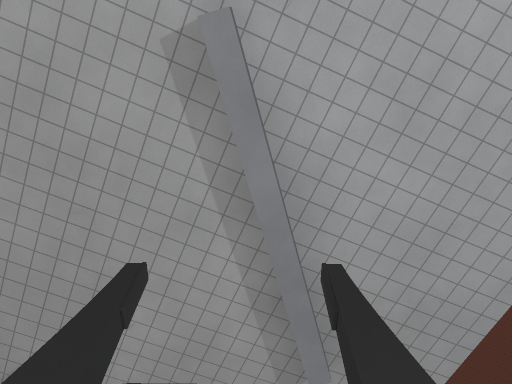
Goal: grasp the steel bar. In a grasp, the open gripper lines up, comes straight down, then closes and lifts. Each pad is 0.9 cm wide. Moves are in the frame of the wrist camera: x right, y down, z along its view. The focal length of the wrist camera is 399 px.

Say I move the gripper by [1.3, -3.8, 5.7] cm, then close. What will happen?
The fingers miss it, and close on air.

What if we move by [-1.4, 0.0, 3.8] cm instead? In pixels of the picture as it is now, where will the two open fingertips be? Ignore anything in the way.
[140, 255] and [280, 256]

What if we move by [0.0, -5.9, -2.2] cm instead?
[130, 111] and [331, 112]
